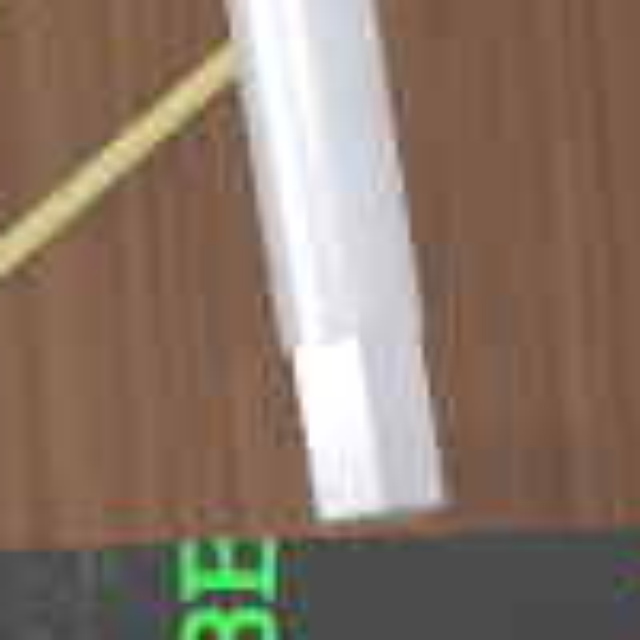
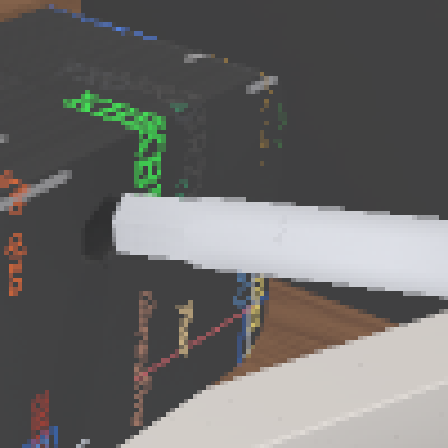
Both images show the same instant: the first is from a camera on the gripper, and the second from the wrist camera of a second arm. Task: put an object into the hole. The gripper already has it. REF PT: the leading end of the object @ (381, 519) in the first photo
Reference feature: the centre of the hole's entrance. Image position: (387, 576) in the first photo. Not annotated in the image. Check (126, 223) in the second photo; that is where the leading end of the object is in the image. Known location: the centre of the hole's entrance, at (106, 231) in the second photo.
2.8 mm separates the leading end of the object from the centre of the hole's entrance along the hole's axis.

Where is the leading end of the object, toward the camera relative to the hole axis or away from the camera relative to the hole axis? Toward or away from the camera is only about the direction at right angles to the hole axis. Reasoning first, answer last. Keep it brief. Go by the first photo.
The first photo: tip at (381, 519), hole at (387, 576)
The second photo: tip at (126, 223), hole at (106, 231)
Let g be the gap along the axis, d the offset away from the first photo's camera, and s the offset to the right in the first photo
s ≈ -0.3 mm
In the first photo it looks 3.2 mm out along the axis: 0.98 g - 0.18 d = 3.2
In the second photo it looks -1.8 mm across the axis (down is positive): 0.82 d + 0.58 s = -1.8
Solving: g = 2.9 mm, d = -2.0 mm
Final answer: toward
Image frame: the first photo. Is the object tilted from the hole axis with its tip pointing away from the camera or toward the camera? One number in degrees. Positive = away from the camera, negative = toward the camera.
+11
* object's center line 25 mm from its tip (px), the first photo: (311, 72)
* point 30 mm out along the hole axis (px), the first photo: (375, 70)
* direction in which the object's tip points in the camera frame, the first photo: [0.16, 0.99, 0.06]
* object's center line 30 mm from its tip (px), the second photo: (366, 249)
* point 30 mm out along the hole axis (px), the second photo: (323, 320)
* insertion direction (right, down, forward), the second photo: [-0.74, -0.28, 0.61]
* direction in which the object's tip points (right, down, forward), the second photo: [-0.81, -0.06, 0.58]
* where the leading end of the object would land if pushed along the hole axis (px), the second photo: (108, 216)
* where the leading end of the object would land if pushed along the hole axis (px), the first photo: (382, 569)
